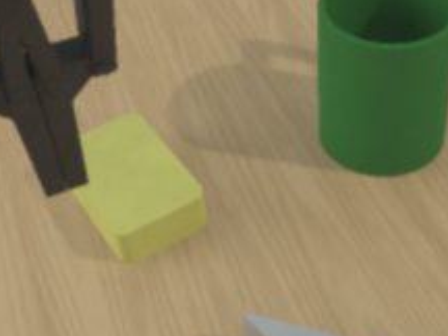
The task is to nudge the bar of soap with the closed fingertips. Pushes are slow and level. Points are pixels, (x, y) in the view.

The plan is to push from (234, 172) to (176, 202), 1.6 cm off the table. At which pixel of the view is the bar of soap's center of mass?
(131, 184)

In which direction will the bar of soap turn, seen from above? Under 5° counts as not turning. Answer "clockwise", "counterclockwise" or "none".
clockwise
